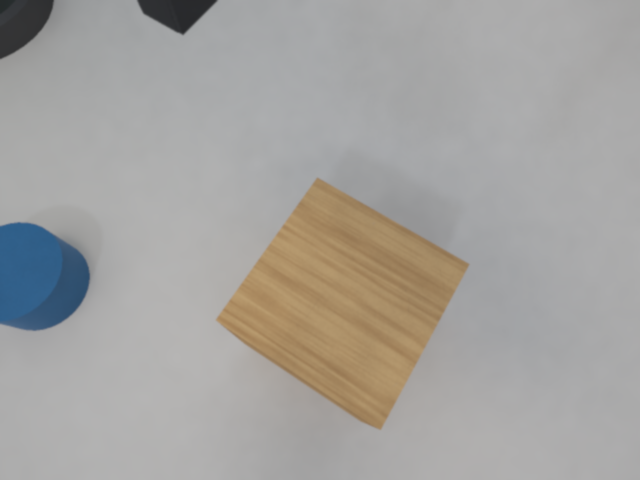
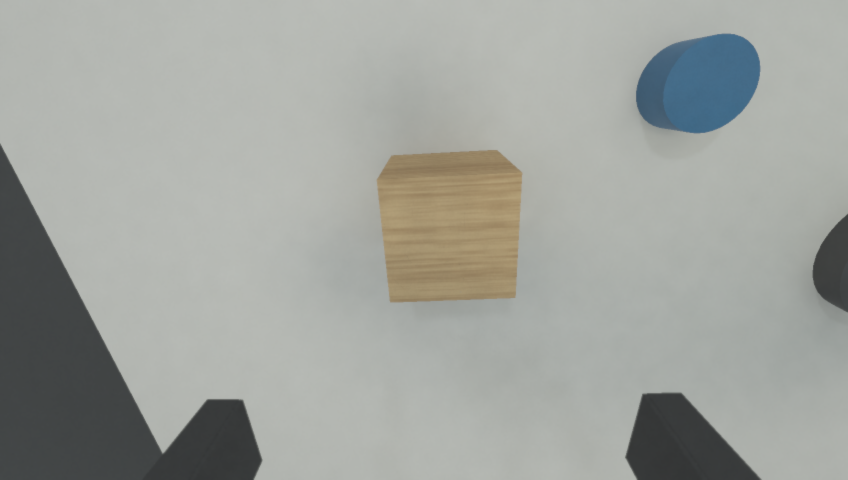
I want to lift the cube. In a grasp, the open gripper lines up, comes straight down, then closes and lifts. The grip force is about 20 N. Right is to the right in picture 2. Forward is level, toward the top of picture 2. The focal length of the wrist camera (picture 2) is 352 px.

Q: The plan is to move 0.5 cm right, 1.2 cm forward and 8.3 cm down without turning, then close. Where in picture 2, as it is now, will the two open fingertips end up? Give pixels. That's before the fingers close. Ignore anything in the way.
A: (344, 248) and (552, 242)

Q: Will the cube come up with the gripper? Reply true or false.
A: false

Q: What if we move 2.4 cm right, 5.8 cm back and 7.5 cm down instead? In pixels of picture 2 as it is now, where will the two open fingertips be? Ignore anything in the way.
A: (390, 382) and (575, 379)

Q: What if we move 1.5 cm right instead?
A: (313, 431) and (695, 427)
